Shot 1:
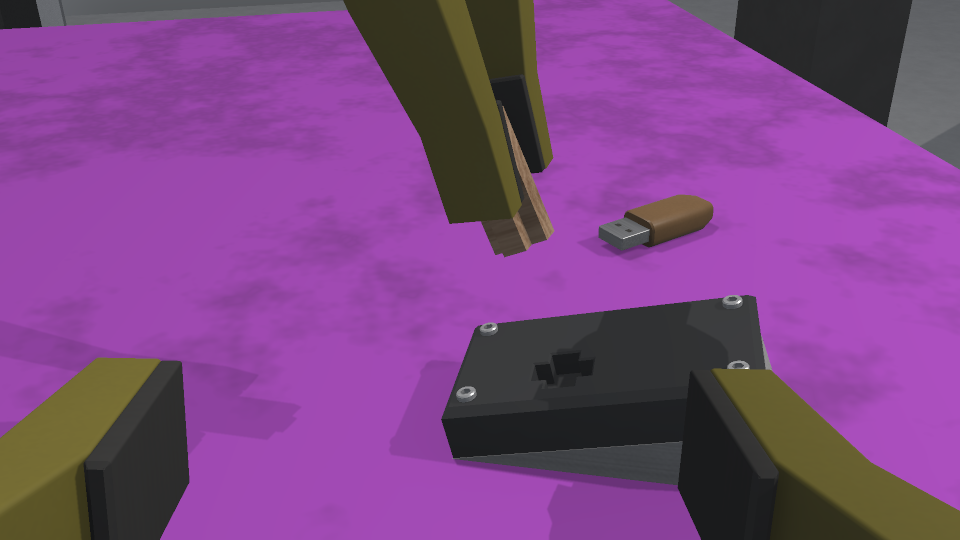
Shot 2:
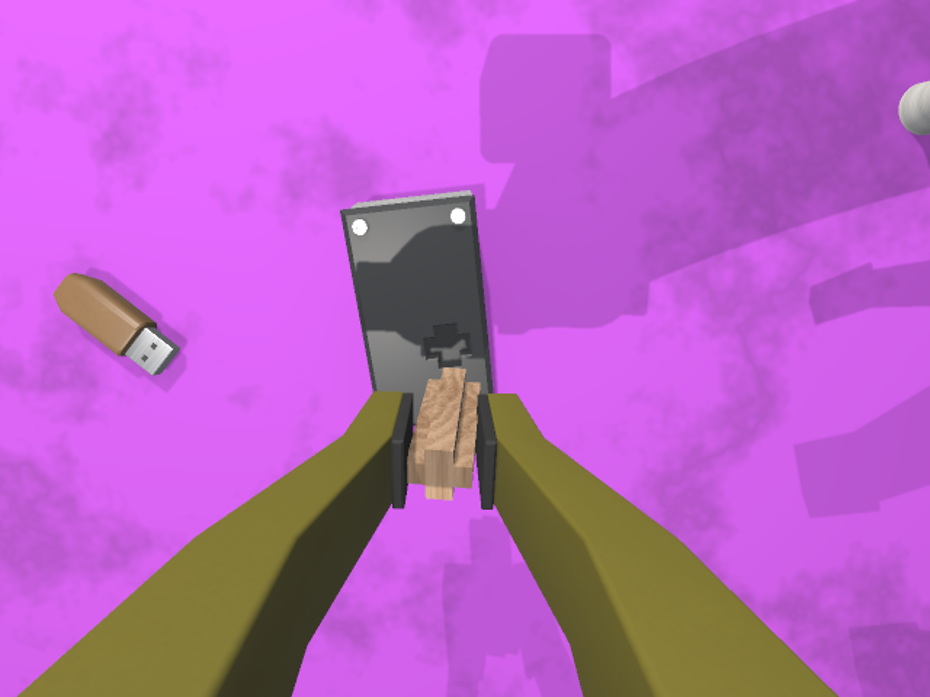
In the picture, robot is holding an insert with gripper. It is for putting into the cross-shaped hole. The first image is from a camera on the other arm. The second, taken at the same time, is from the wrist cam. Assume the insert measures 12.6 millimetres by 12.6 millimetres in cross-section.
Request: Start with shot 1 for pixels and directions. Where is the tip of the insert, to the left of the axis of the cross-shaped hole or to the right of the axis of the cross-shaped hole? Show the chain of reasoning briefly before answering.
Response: Tip at (524, 243), cross-shaped hole at (562, 368)
Gap along the axis ≈ 33.6 mm
Pushed straight in, it lands at (556, 373)
Its miss has a component of 6.4 px left
Scale that way ≈ 4.35 px/mm
Offset = 6.4 / 4.35 = 1.5 mm
=> left
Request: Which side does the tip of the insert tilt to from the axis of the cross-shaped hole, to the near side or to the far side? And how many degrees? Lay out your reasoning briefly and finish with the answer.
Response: If it were straight, the insert would be seen about 66° from end-on
It's seen about 77° from end-on
Its rear end leans 77 - 66 = 11° to the far side, so its tip points to the near side
=> 11 degrees to the near side
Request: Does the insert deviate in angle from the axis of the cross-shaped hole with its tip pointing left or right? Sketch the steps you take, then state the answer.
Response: Tip at (524, 243)
10 mm back along its center line: (507, 200)
If it were straight, that would be at (514, 200)
The difference has a component of 7.3 px left
At about 4.75 px/mm, that's 7.3 / 4.75 = 1.5 mm
Its rear end leans asin(1.5 / 10) = 9° that way, so its tip points right
=> right
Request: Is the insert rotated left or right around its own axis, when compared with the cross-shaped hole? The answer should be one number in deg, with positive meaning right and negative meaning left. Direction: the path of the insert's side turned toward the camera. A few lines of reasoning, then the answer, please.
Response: Across its tip, its midline runs from (499, 250) to (550, 235)
Matched to the cross-shaped hole, that would run from (498, 252) to (551, 234)
So it's rolled about 8° left
=> -8
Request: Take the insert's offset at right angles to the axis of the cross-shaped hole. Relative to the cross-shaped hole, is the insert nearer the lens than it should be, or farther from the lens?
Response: Nearer
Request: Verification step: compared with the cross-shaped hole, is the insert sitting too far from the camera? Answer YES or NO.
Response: NO
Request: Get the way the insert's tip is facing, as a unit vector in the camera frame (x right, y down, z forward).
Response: [0.39, 0.89, 0.24]
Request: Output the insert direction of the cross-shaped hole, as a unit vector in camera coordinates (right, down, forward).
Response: [0.24, 0.88, 0.42]
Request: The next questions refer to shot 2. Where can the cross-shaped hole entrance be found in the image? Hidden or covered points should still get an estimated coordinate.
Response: (447, 347)
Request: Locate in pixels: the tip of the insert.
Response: (454, 390)
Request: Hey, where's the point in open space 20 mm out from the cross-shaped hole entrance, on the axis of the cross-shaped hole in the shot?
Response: (447, 368)
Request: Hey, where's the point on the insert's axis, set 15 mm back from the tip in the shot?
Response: (447, 429)
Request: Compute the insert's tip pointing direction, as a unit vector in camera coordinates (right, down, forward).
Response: [0.08, -0.48, 0.87]
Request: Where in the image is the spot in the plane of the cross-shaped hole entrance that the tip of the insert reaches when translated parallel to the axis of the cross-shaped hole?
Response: (453, 349)
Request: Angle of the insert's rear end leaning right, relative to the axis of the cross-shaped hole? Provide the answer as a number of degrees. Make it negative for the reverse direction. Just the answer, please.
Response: -6
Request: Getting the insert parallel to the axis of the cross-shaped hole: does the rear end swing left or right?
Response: right
